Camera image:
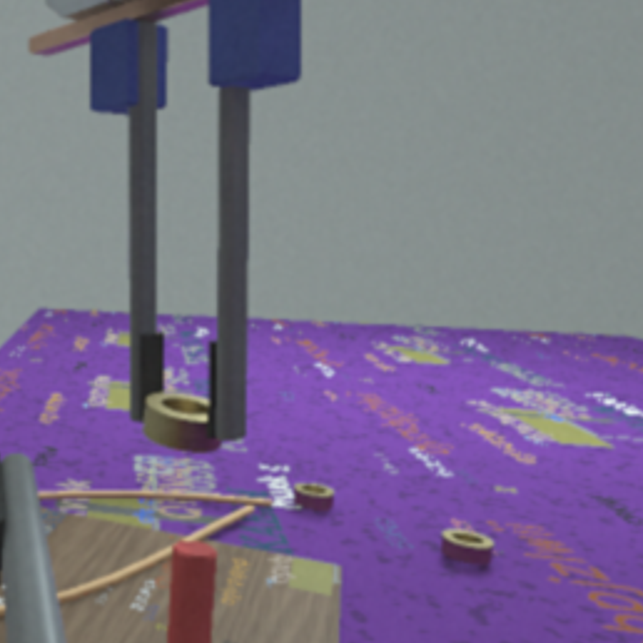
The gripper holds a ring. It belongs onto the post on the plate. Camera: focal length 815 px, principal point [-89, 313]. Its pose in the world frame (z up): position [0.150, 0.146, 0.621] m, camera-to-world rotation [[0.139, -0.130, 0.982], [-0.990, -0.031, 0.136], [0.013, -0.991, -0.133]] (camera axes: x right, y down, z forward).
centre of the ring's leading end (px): [181, 437]
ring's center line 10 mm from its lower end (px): [186, 406]
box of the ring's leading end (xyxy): [142, 423, 221, 453]
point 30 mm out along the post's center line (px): [200, 453]
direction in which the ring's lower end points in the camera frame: [-0.07, 0.97, 0.25]
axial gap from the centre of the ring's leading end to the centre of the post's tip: 3.42 cm
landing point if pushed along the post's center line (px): [175, 545]
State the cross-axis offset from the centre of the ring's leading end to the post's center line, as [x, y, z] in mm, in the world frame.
[-1.1, -5.7, 0.0]
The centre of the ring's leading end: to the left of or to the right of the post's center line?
left
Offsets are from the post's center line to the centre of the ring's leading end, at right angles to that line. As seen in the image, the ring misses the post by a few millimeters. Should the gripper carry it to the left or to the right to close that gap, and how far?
To the right, 5.8 mm
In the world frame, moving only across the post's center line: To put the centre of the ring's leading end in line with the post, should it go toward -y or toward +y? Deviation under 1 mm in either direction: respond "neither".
-y
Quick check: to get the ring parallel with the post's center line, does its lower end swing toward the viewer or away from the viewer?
toward
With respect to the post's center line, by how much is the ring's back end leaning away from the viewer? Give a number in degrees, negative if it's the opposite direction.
-5.2
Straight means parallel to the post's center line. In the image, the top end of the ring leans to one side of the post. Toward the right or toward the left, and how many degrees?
Toward the right, 5.1°
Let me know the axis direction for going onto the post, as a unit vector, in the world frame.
[0.00, 0.00, -1.00]
